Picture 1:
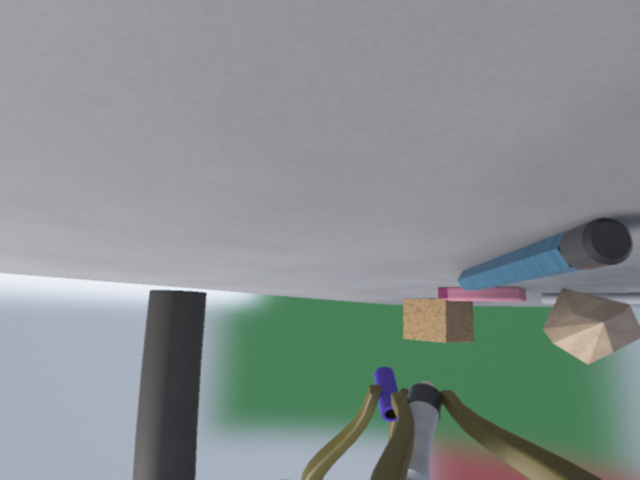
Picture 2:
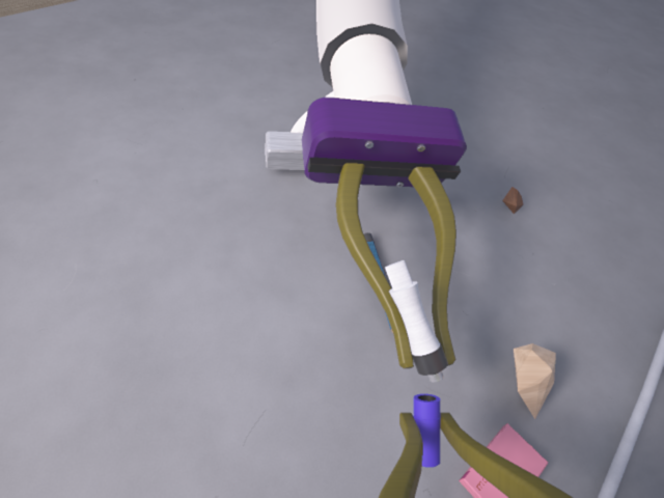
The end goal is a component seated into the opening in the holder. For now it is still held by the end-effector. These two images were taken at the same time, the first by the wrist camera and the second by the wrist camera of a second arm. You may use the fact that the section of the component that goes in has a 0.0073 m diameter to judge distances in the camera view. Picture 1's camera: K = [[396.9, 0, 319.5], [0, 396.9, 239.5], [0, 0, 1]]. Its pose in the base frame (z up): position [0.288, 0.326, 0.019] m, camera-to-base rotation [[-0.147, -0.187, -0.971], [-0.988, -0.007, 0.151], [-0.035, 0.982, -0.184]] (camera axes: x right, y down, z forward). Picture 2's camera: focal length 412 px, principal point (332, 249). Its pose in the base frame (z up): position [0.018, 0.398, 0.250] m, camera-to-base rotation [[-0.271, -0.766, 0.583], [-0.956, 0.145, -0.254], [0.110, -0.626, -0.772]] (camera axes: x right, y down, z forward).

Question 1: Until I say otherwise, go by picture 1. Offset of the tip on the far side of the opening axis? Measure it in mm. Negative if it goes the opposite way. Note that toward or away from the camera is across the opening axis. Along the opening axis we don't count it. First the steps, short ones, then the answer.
Picture 1: tip at (426, 386), opening at (392, 414)
Picture 2: tip at (436, 378), opening at (426, 398)
Let g be the gap along the axis, d the offset away from picture 1's camera, and s the offset to the right in picture 1
s ≈ 20.5 mm
In picture 1 it looks -10.0 mm out along the axis: 0.79 g + 0.62 d - 0.04 s = -10.0
In picture 2 it looks 9.6 mm out along the axis: 0.95 g - 0.24 d + 0.2 s = 9.6
Solving: g = 1.5 mm, d = -16.8 mm
So: -16.8
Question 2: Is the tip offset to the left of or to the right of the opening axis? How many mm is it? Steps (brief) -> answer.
Tip at (426, 386), opening at (392, 414)
Gap along the axis ≈ 1.4 mm
Pushed straight in, it lands at (426, 384)
Its miss has a component of 40.4 px to the right
Scale that way ≈ 1.97 px/mm
Offset = 40.4 / 1.97 = 20.5 mm
So: 20.5 mm right
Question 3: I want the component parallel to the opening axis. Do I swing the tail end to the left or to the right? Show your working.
Tip at (426, 386)
30 mm back along its center line: (418, 437)
If it were straight, that would be at (444, 441)
The difference has a component of 24.2 px to the left
At about 2.34 px/mm, that's 24.2 / 2.34 = 10.3 mm
Its tail end leans asin(10.3 / 30) = 20° that way, so its tip points to the right
So: Right
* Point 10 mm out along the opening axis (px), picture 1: (395, 431)
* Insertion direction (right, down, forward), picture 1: [-0.01, -0.46, 0.89]
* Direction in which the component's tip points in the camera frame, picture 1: [0.35, -0.43, 0.83]
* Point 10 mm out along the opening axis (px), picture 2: (426, 375)
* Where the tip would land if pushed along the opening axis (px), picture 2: (436, 381)
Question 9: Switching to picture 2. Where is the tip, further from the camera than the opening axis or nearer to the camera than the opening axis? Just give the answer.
Further
